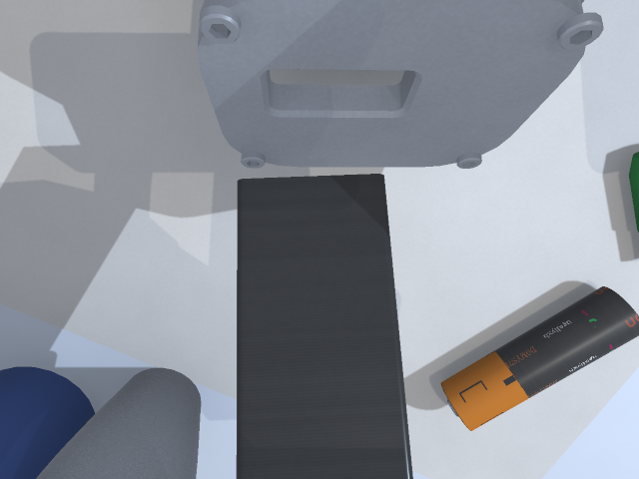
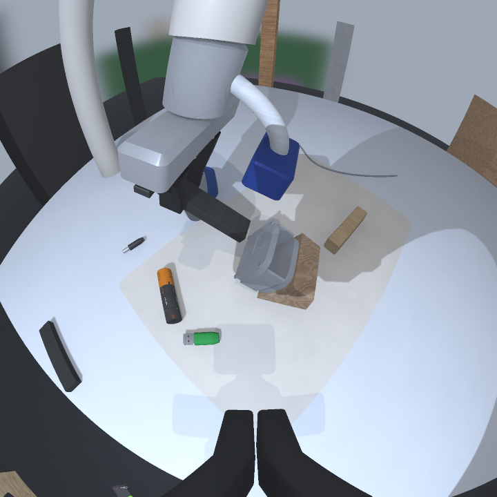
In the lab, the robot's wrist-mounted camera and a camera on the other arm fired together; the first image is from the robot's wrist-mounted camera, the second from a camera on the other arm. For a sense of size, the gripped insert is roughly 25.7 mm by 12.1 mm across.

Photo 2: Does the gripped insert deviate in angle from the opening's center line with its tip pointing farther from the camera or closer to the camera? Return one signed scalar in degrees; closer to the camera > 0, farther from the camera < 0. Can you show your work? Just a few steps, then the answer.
If it were straight, the gripped insert would be seen about 72° from end-on
It's seen about 71° from end-on
Its tail end leans 72 - 71 = 1° closer to the camera, so its tip points farther from the camera
Final answer: -1

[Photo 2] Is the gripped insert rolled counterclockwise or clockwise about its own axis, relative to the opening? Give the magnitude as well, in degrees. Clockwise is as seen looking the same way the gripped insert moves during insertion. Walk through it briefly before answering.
Across its tip, its midline runs from (242, 241) to (247, 222)
Matched to the opening, that would run from (242, 241) to (248, 222)
So it's rolled about 1° counterclockwise
Final answer: 1° counterclockwise

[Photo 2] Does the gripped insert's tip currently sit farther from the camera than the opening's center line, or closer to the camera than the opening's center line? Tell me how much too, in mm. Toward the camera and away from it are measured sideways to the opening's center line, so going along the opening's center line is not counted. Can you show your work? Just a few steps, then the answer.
Photo 2: tip at (245, 231), opening at (258, 242)
Photo 1: tip at (311, 189), opening at (339, 95)
Let g be the gap along the axis, d the offset away from photo 2's camera, and s the offset downward in photo 2
s ≈ -2.0 mm
In photo 2 it looks 18.5 mm out along the axis: 0.93 g + 0.38 d = 18.5
In photo 1 it looks -5.8 mm across the axis (right is positive): -0.7 d + 0.71 s = -5.8
Solving: g = 17.3 mm, d = 6.3 mm
Final answer: 6.3 mm farther
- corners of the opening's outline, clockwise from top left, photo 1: (265, 72), (418, 74), (401, 115), (270, 114)
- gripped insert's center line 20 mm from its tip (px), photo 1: (316, 297)
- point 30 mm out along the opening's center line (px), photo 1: (344, 250)
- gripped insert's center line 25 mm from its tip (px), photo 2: (225, 219)
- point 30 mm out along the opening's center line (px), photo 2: (235, 227)
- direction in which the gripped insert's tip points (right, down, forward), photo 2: [0.80, 0.48, 0.37]
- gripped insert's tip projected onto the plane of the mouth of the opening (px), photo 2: (257, 240)
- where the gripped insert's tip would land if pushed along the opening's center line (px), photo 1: (310, 106)
